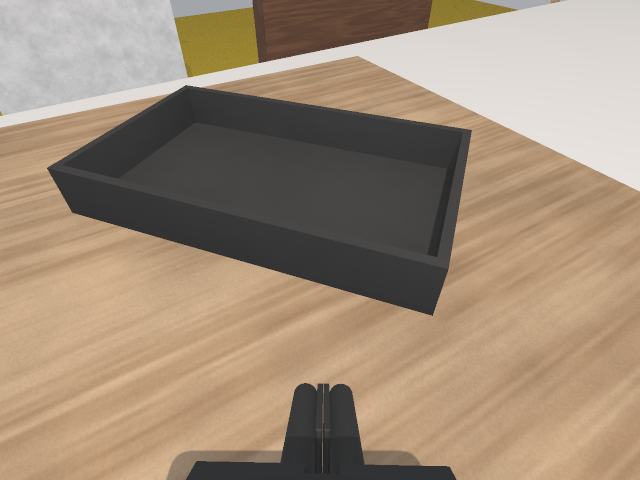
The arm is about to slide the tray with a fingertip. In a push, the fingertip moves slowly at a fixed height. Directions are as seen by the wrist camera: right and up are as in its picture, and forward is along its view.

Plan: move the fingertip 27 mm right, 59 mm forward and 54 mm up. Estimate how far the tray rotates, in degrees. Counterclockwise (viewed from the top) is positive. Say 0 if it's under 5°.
20

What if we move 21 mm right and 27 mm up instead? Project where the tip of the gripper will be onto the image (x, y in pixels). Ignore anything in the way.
(402, 311)

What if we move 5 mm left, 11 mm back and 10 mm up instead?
(301, 388)
